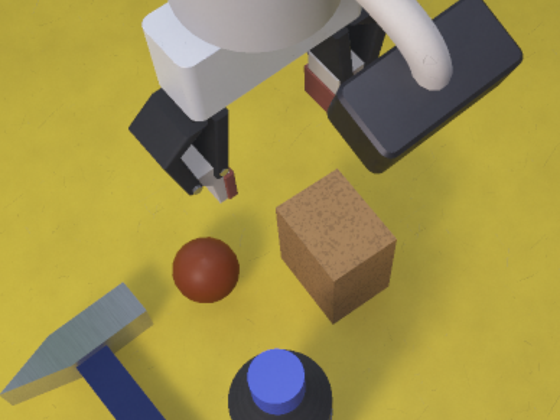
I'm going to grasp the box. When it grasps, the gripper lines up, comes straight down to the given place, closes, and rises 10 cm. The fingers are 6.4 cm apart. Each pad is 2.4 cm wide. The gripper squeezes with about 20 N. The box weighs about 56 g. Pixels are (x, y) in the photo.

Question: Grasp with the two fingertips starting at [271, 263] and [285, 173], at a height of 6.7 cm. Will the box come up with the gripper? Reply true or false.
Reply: false
